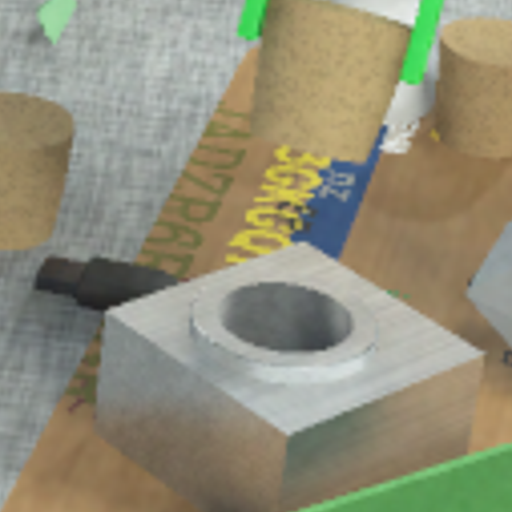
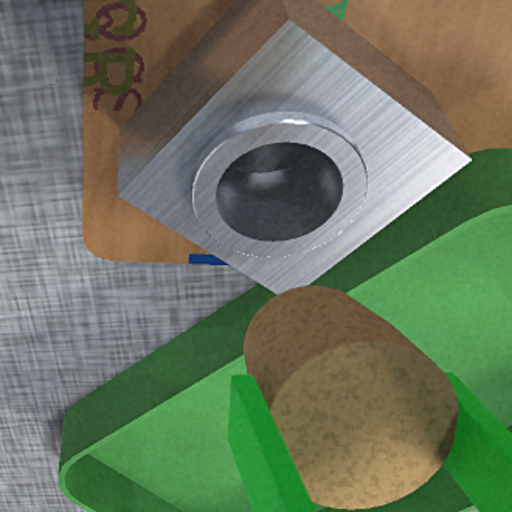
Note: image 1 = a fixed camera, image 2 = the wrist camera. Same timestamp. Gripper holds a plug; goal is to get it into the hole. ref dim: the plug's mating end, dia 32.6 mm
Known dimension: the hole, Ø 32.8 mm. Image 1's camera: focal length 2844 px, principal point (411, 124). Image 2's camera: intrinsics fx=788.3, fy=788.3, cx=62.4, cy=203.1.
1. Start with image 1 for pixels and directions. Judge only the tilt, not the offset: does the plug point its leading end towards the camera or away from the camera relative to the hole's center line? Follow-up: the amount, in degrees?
20 degrees towards
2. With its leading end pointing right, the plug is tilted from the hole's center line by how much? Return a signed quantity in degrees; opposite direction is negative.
-7
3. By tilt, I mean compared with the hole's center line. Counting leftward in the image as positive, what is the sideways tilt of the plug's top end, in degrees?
-7°
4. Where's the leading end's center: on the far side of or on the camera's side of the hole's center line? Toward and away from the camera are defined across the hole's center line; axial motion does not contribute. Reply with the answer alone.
Camera's side
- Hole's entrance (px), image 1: (285, 317)
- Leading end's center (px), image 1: (307, 145)
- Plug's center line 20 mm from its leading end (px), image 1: (329, 61)
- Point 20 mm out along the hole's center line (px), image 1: (295, 244)
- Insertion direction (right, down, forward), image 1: [-0.14, 0.89, 0.44]
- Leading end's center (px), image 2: (307, 344)
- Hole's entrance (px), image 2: (278, 194)
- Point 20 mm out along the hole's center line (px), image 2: (290, 243)
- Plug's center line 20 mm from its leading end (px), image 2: (338, 392)
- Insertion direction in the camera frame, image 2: [0.08, -0.61, 0.79]
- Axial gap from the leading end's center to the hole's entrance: 48.4 mm
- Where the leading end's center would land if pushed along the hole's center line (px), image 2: (277, 207)
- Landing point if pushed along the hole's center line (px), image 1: (282, 326)
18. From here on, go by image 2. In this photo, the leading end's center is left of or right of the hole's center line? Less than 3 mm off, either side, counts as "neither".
neither
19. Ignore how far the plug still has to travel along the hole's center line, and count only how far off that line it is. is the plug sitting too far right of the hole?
no
